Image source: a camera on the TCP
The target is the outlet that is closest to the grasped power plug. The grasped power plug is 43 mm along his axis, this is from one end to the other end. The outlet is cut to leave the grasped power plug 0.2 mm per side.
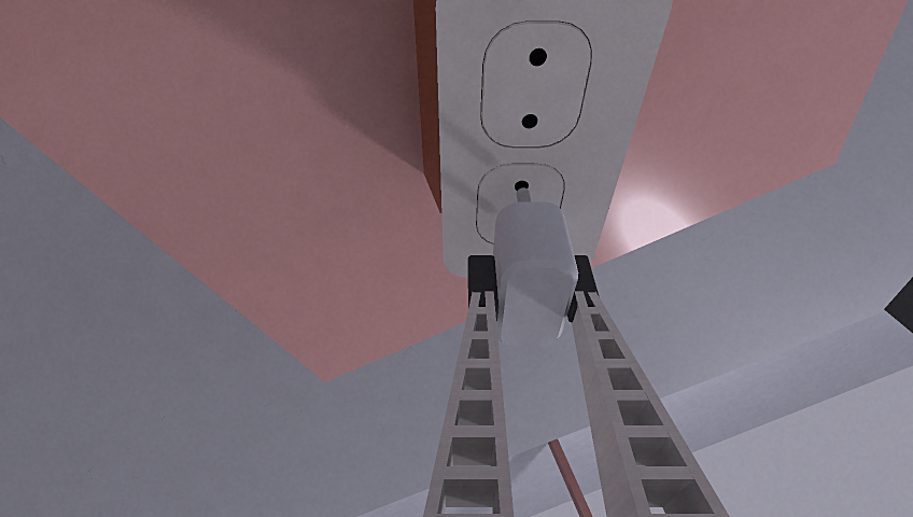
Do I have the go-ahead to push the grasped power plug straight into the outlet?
Yes. It's lined up and straight, so guide it straight in.
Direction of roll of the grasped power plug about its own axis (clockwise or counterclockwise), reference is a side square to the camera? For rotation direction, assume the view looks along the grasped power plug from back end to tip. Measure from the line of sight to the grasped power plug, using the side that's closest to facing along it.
clockwise
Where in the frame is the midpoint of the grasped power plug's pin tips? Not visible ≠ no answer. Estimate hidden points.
(519, 214)
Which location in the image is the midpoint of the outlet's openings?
(518, 208)
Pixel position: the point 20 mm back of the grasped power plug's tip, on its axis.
(525, 254)
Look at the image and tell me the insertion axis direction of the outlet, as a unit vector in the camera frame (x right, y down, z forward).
[0.00, -0.71, 0.70]
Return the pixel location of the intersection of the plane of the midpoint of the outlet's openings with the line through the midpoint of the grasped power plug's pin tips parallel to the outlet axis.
(518, 207)
